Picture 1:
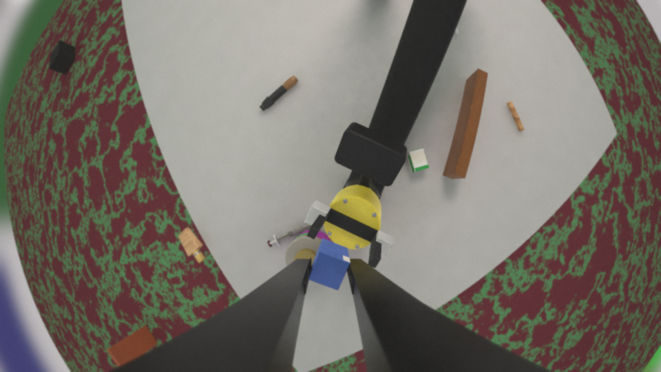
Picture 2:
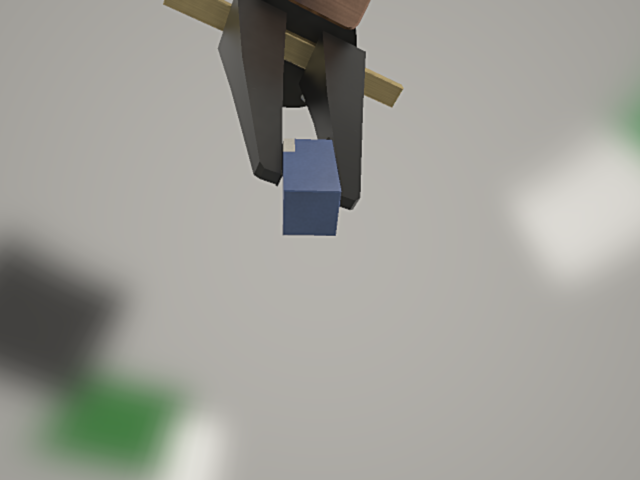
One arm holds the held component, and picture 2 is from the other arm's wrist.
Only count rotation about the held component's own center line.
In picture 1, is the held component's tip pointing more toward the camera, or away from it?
Away
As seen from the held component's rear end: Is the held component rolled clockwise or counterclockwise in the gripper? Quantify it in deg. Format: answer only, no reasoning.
Clockwise, 22 degrees
